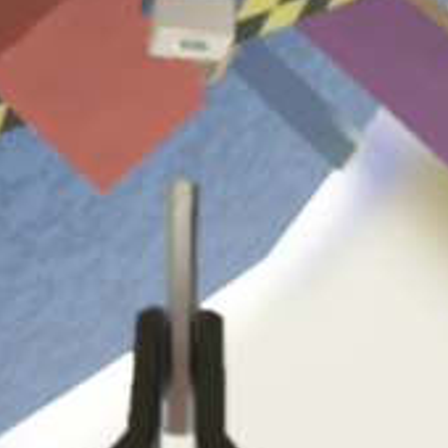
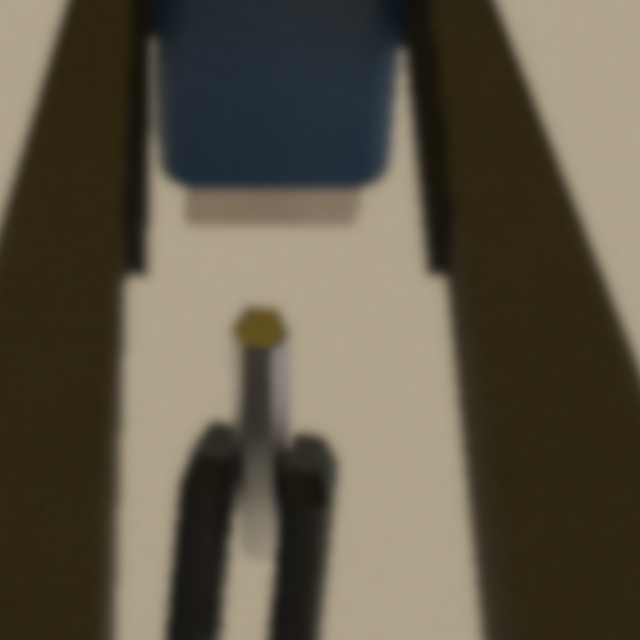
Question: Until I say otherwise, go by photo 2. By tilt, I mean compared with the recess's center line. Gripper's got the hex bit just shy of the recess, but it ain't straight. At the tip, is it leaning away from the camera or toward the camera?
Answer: Toward
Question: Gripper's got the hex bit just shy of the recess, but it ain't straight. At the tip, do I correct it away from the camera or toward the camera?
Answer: Away
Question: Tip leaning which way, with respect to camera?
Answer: Toward the camera.
